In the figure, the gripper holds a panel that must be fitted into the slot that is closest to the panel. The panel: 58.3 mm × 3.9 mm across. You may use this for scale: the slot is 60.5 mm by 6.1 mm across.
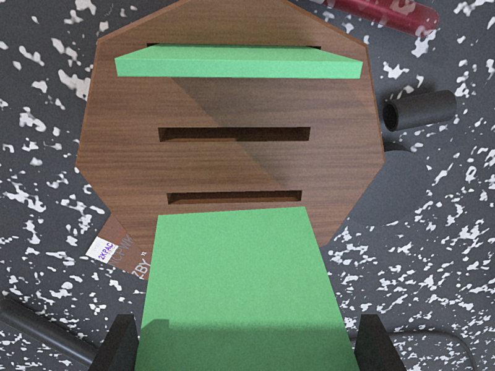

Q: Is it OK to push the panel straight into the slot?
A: No. Swing the panel's rear end 14 degrees nearer to the camera, pivoting on its leading end. Shift the panel 1.5 mm to the right and 1.4 mm further from the camera. Then slide it straight in.
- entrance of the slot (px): (235,197)
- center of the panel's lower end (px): (233,213)
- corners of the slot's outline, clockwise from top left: (166,192), (302,190), (301,201), (168,204)
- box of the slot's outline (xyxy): [166, 190, 302, 204]
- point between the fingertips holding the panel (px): (247,344)
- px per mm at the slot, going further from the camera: 1.9
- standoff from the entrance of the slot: 14.7 mm
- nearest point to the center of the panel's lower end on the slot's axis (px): (237,216)
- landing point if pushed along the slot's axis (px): (232,194)
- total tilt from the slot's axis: 14 degrees
